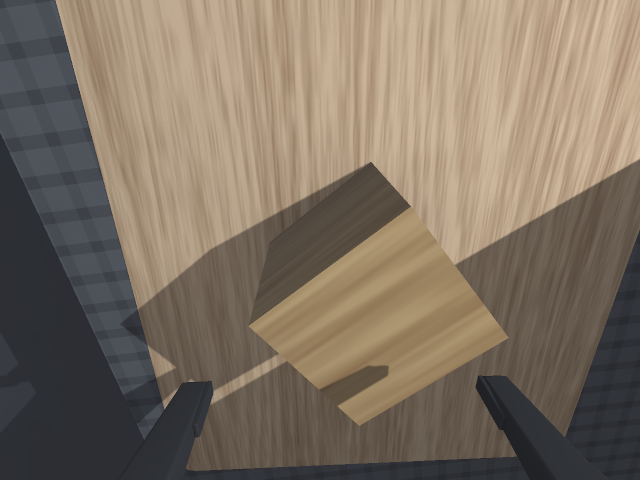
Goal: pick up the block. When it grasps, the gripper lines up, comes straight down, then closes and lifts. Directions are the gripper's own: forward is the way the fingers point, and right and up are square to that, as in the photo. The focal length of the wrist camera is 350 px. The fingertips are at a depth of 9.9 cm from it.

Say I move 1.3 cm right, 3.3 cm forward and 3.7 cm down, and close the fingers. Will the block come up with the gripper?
No
